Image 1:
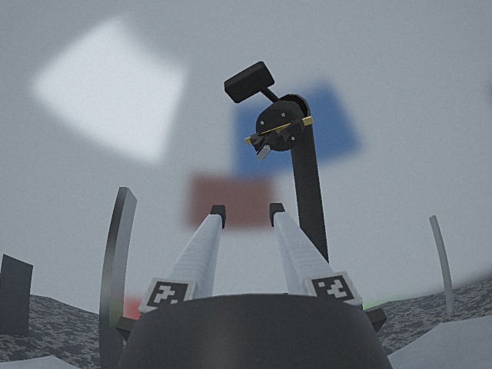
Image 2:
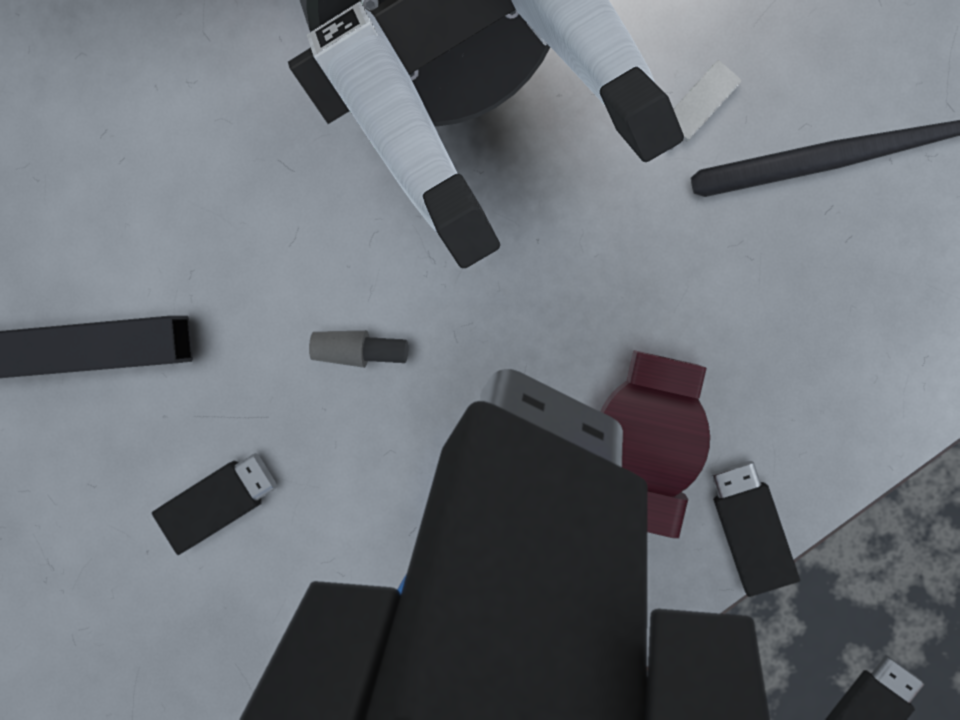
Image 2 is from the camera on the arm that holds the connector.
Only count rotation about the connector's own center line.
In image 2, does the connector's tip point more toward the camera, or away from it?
away
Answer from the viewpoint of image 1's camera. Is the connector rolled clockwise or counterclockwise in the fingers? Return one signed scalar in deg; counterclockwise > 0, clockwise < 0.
+31
